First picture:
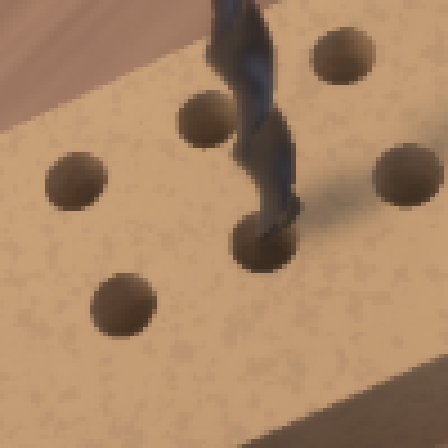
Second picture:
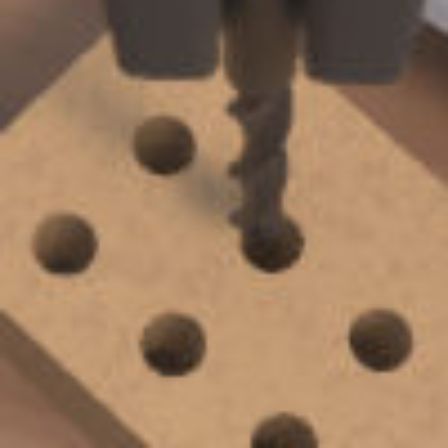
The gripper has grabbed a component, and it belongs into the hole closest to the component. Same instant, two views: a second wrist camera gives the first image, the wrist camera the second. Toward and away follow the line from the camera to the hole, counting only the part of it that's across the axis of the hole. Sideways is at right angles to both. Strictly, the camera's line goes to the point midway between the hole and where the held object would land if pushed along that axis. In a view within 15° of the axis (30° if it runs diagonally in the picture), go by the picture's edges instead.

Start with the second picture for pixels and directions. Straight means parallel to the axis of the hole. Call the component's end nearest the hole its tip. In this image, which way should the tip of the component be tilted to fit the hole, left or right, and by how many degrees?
Left, 7 degrees
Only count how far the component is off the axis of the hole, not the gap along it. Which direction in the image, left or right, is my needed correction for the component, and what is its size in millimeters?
Right, 2 mm
